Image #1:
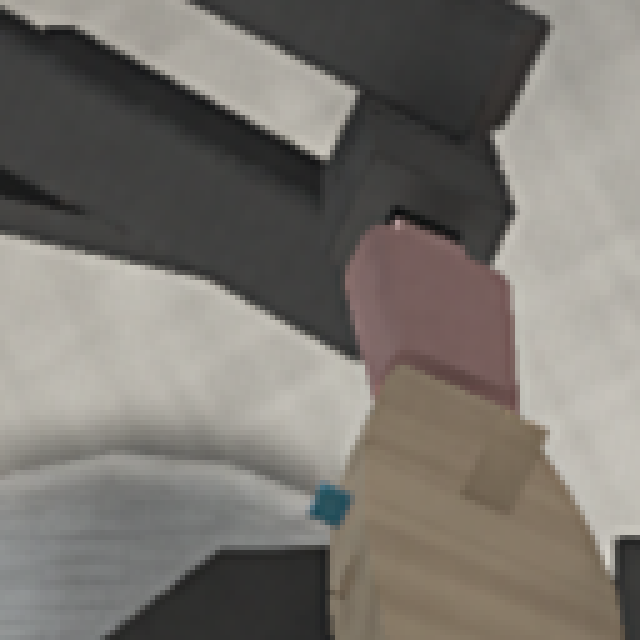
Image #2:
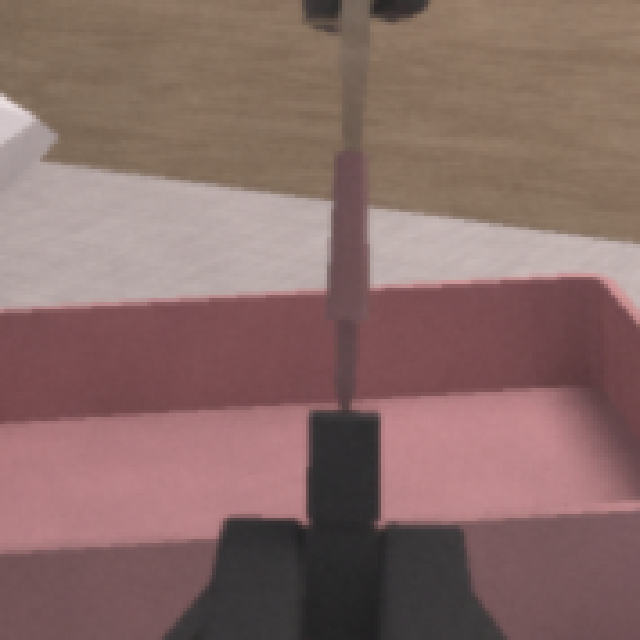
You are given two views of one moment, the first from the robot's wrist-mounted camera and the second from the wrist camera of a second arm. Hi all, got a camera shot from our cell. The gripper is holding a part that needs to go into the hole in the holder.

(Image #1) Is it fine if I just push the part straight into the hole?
Yes. It's lined up and straight, so slide it straight in.
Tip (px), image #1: (421, 237)
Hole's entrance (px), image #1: (419, 236)
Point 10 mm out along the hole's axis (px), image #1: (426, 282)
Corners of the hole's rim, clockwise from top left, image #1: (393, 203), (462, 233), (445, 269), (376, 239)
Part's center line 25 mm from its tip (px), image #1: (441, 371)
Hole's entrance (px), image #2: (345, 412)
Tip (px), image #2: (344, 411)
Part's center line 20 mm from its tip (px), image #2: (349, 236)
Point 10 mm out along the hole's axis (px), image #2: (346, 323)
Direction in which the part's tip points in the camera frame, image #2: [-0.04, 0.97, -0.23]
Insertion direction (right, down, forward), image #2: [-0.03, 0.97, -0.23]
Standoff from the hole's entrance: 0 mm
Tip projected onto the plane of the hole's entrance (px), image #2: (344, 412)
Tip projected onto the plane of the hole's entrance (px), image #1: (421, 236)
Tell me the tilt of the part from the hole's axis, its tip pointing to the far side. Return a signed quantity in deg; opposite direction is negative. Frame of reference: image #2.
-0.2
